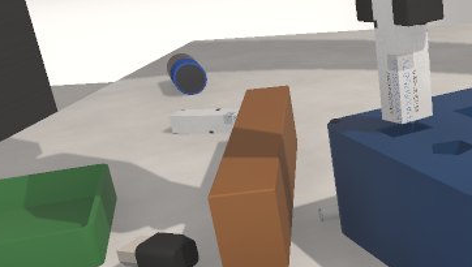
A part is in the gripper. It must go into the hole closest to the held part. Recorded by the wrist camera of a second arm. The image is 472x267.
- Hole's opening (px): x=404, y=128
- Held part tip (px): x=407, y=117
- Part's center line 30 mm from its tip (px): x=401, y=41
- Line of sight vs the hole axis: 74°
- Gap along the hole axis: 4.1 mm
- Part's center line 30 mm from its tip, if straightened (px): x=401, y=42
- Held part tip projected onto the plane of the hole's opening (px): x=408, y=127

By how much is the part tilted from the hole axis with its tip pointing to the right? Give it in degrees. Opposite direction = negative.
-1

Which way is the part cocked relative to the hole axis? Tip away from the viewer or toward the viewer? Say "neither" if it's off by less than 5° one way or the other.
neither

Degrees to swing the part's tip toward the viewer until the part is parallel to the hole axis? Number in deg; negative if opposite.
-1

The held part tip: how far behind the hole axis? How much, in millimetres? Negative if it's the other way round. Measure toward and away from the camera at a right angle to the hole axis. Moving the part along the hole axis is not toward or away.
0.9

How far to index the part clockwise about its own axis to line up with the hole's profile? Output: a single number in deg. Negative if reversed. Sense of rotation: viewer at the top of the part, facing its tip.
11

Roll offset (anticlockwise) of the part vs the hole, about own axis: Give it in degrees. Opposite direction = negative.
11

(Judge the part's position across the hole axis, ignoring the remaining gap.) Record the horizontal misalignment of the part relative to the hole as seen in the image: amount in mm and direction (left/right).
1.7 mm right
